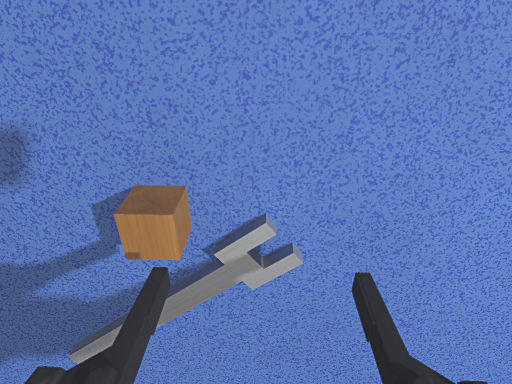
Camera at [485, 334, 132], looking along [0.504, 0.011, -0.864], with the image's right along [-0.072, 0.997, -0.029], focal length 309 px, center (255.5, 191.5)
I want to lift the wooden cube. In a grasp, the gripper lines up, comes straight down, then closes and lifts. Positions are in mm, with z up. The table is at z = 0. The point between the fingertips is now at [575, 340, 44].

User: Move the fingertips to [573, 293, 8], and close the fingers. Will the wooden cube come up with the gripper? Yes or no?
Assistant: Yes

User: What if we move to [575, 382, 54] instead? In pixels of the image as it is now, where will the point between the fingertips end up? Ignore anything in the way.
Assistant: [374, 305]

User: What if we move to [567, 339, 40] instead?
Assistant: [260, 254]

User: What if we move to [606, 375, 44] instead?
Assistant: [333, 335]

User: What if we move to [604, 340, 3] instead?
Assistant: [257, 259]

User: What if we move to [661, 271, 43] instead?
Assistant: [119, 383]

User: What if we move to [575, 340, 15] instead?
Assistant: [261, 232]

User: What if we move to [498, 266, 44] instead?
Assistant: [6, 47]
